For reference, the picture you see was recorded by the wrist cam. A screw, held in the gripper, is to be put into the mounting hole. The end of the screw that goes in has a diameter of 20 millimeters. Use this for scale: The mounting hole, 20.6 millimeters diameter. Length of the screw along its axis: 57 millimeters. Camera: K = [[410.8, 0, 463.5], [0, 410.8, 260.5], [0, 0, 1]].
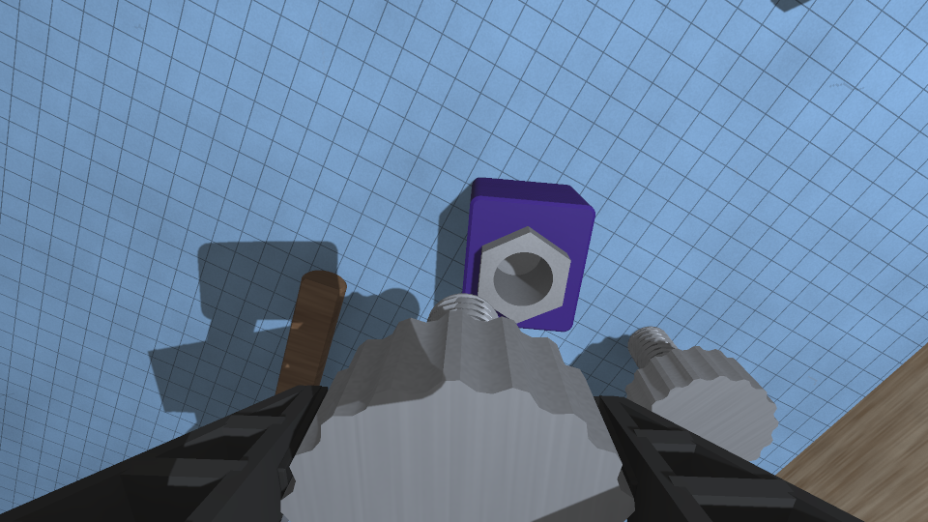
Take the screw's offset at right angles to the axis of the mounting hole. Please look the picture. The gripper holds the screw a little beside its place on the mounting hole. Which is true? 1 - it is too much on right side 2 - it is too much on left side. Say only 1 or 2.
2

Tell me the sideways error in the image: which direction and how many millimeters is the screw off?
Left, 19.0 mm

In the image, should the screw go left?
No

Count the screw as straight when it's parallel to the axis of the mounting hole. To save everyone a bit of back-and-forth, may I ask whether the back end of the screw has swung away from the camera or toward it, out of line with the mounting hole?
Toward

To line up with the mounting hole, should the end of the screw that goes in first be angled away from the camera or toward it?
toward

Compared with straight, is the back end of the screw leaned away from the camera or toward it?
Toward the camera

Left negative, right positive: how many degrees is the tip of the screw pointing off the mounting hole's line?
-2°

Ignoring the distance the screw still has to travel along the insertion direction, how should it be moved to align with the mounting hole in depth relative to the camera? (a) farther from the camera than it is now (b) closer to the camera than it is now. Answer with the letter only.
a

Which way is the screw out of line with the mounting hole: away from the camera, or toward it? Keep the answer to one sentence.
It is out of line toward the camera.

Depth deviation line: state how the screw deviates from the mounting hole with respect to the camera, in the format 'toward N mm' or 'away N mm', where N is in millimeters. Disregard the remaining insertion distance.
toward 4.4 mm
